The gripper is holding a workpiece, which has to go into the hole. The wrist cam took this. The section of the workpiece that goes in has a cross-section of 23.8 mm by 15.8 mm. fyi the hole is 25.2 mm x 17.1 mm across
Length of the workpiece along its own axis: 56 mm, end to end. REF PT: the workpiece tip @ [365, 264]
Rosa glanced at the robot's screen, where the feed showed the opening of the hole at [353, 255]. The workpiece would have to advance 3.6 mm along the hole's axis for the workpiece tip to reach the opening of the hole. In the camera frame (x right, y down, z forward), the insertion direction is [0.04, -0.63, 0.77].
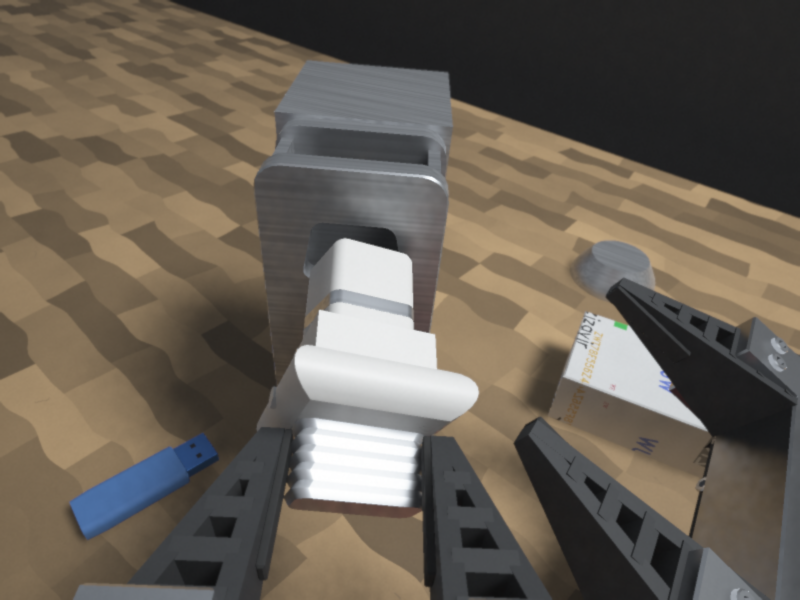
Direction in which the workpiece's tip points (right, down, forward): [-0.01, -0.83, 0.56]
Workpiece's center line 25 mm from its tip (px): [362, 356]
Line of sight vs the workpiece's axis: 52°
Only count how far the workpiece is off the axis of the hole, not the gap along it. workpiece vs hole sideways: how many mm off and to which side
3.4 mm, right
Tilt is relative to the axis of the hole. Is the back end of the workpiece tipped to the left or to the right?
right
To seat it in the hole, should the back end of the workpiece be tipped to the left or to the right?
left
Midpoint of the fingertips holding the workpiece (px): [357, 439]
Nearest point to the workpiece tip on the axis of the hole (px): [351, 263]
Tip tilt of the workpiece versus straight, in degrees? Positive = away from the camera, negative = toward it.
-16°
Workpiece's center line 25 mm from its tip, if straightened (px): [354, 335]
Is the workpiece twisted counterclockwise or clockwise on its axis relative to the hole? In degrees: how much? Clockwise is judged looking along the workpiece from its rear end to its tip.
19° clockwise
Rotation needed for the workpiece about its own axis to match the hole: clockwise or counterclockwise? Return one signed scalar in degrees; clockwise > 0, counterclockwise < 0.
-19
